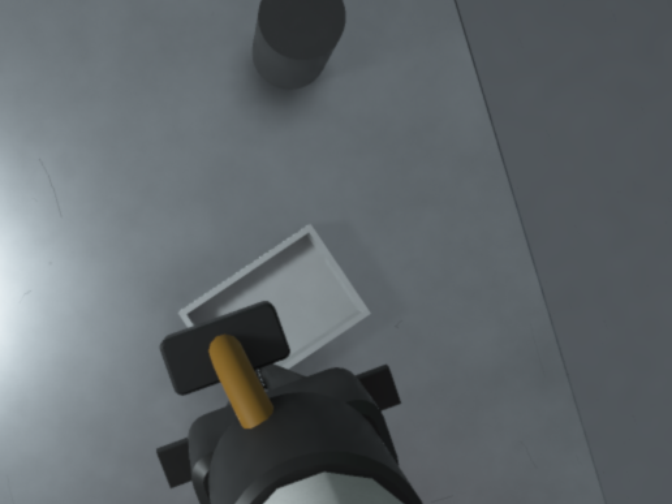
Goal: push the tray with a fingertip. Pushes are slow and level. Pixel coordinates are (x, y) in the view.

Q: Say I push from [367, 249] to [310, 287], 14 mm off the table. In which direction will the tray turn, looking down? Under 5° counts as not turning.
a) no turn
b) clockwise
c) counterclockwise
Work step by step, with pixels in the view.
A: In the view, it goes mostly left.
The center of mass is at [272, 311].
The push's line passes through the center of mass.
Pushing left, through the center of mass, slides it with almost no turn.
Answer: a
